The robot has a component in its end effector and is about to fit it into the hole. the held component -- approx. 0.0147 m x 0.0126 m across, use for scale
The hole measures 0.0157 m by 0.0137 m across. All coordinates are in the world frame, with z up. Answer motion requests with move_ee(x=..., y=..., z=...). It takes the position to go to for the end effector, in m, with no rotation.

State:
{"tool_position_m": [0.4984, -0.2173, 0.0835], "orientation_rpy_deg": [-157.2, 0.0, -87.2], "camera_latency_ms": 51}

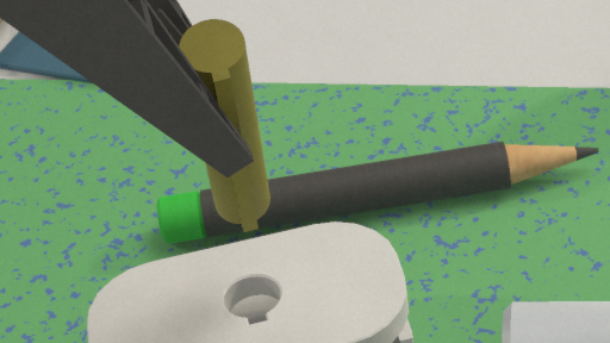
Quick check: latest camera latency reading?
51 ms
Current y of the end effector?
-0.2173 m
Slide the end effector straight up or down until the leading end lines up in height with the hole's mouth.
move_ee(x=0.4984, y=-0.2173, z=0.0564)
